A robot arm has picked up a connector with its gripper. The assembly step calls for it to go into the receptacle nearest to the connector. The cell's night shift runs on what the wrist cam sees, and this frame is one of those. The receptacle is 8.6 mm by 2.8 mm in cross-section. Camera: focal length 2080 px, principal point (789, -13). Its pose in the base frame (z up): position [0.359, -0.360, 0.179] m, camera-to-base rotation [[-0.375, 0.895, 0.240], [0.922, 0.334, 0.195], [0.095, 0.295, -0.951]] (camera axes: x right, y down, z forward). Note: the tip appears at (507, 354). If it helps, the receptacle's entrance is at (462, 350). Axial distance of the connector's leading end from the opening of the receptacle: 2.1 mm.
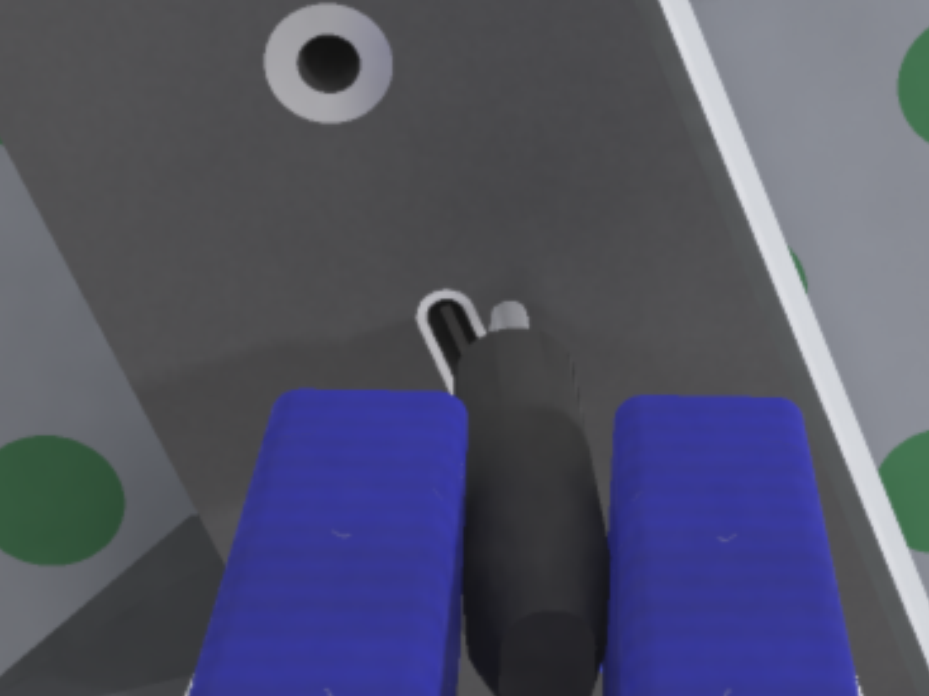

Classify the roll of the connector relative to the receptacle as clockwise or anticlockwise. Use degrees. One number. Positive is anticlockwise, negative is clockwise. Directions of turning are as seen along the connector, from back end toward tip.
-24

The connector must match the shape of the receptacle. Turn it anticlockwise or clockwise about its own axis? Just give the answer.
anticlockwise

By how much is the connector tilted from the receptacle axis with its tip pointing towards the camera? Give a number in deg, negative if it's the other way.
-3

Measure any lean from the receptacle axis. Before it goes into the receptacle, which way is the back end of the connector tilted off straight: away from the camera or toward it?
The back end is tilted 3° toward the camera.

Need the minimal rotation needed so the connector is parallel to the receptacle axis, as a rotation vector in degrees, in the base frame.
[4, 4, 0]

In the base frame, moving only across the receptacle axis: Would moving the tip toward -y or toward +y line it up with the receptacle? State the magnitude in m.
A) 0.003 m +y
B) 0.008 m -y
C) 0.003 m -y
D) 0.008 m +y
C

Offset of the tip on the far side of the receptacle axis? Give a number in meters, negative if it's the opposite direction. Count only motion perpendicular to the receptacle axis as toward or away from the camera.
-0.001

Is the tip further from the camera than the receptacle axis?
no

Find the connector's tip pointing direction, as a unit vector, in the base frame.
[0.07, -0.07, -1.00]

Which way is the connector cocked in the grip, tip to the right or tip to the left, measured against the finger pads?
left

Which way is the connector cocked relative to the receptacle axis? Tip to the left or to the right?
left

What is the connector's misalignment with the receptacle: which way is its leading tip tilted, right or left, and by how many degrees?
Left, 5 degrees

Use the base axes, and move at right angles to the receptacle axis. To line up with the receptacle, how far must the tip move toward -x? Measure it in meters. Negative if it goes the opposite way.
-0.002

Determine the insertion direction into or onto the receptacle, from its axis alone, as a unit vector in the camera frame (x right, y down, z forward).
[-0.09, -0.29, 0.95]

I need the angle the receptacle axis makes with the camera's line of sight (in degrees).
27

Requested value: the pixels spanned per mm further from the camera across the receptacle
12.8

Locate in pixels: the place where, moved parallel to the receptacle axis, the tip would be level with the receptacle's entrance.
(508, 340)

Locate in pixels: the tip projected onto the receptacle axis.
(460, 364)

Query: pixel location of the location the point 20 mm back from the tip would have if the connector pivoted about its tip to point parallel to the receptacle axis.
(496, 507)
